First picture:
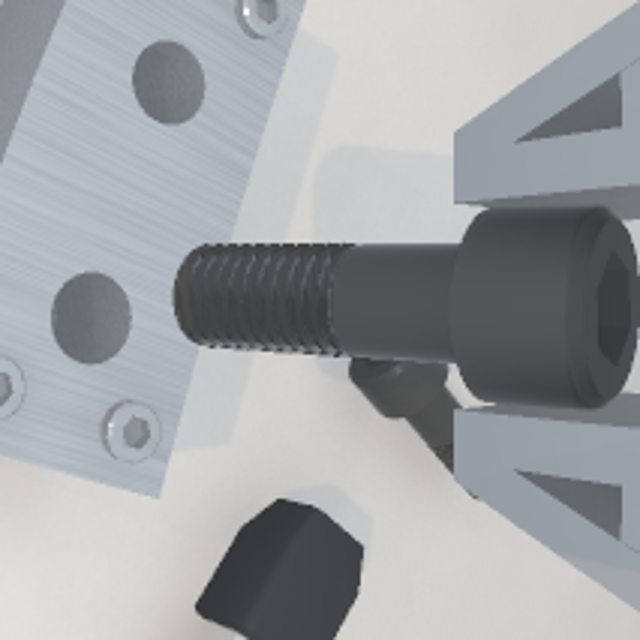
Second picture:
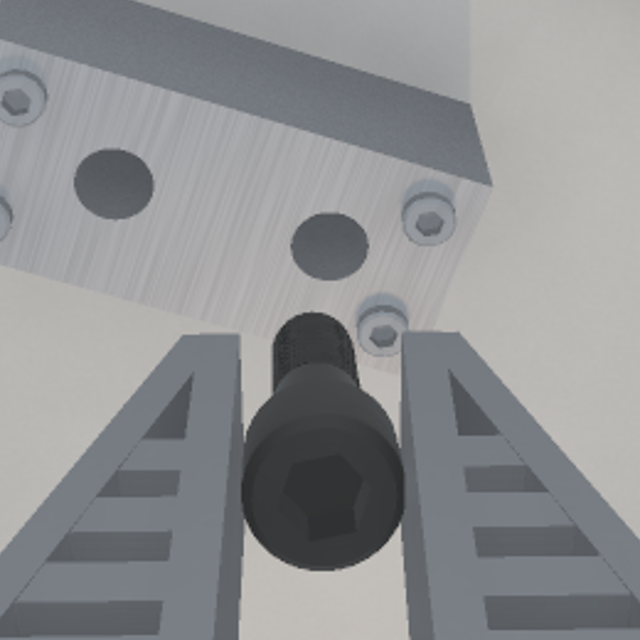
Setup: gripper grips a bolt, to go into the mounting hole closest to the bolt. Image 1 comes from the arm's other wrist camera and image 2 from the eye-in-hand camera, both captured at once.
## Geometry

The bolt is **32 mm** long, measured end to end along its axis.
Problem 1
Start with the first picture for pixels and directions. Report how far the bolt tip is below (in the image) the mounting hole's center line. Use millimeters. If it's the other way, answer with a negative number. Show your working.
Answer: Tip at (205, 295), mounting hole at (92, 318)
Gap along the axis ≈ 19.5 mm
Pushed straight in, it lands at (89, 296)
Its miss has a component of 21.7 px toward the top of the picture
Scale that way ≈ 10.83 px/mm
Offset = 21.7 / 10.83 = 2.0 mm
So: -2.0
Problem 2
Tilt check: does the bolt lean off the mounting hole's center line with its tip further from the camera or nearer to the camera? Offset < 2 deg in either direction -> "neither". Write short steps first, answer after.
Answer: If it were straight, the bolt would be seen about 34° from end-on
It's seen about 48° from end-on
Its back end leans 48 - 34 = 14° further from the camera, so its tip points nearer to the camera
So: nearer
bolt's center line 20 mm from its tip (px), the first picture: (434, 303)
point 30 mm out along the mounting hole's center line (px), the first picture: (293, 324)
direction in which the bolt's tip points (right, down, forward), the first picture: [-0.88, -0.03, 0.48]
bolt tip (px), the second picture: (312, 349)
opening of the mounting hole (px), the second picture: (329, 246)
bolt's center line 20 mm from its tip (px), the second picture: (319, 431)
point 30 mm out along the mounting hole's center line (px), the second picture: (335, 412)
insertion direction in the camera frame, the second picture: [-0.02, -0.37, 0.93]
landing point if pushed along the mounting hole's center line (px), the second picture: (311, 249)
